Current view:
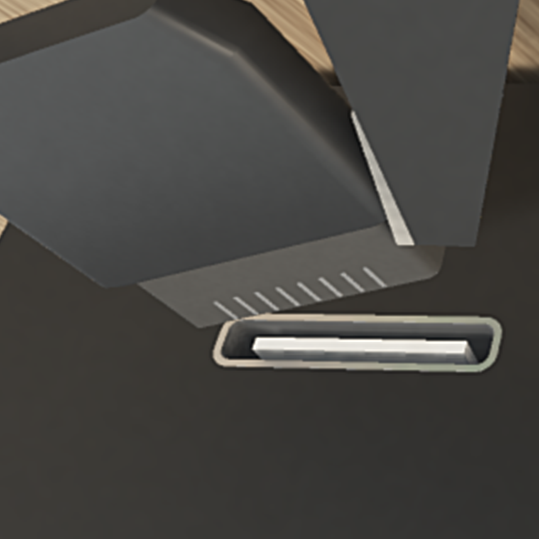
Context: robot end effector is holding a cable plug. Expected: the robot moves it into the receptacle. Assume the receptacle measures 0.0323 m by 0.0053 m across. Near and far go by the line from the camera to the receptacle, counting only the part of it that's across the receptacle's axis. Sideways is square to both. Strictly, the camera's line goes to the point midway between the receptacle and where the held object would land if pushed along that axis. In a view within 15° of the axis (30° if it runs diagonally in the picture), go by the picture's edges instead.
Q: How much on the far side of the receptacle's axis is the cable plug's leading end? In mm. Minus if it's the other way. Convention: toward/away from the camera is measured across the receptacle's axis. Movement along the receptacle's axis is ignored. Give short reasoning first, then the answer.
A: Leading end at (317, 285), receptacle at (356, 341)
Gap along the axis ≈ 11.9 mm
Pushed straight in, it lands at (356, 341)
Its miss has a component of 0.6 px to the far side
Scale that way ≈ 6.97 px/mm
Offset = 0.6 / 6.97 = 0.1 mm
=> 0.1

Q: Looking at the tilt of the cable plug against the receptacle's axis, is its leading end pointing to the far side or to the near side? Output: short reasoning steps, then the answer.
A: Leading end at (317, 285)
30 mm back along its center line: (109, 108)
If it were straight, that would be at (190, 101)
The difference has a component of 44.9 px to the far side
At about 7.46 px/mm, that's 44.9 / 7.46 = 6.0 mm
Its back end leans asin(6.0 / 30) = 12° that way, so its leading end points to the near side
=> near side

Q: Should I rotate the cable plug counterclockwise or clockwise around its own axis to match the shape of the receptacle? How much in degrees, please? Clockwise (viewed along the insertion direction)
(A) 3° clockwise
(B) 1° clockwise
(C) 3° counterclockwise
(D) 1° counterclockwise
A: A

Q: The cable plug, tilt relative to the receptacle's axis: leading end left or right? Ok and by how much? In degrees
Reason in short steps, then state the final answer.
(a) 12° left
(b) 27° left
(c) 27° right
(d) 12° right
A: Leading end at (317, 285)
30 mm back along its center line: (109, 108)
If it were straight, that would be at (190, 101)
The difference has a component of 72.6 px left
At about 12.14 px/mm, that's 72.6 / 12.14 = 6.0 mm
Its back end leans asin(6.0 / 30) = 12° that way, so its leading end points right
=> d

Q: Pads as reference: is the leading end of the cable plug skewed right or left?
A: right

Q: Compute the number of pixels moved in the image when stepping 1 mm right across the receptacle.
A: 9.2

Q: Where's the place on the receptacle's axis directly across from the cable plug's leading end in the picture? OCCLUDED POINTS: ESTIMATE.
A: (317, 286)
